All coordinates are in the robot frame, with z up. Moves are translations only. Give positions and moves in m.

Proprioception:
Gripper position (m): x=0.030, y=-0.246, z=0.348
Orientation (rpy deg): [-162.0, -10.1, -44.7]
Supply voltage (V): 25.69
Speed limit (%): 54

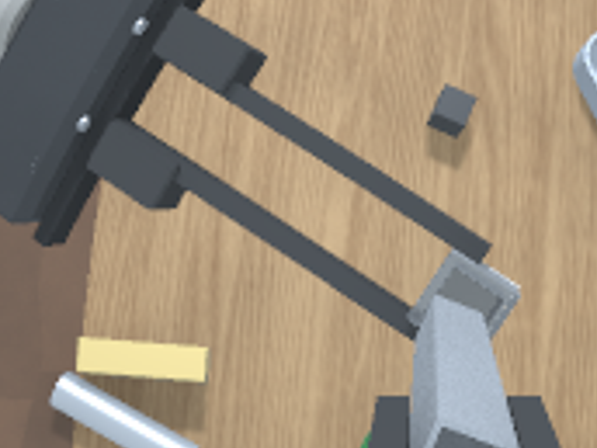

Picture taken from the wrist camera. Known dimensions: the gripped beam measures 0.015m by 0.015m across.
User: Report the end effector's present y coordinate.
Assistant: -0.246 m

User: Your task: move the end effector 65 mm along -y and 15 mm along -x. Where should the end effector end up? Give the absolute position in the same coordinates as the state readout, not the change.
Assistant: x=0.015, y=-0.311, z=0.348
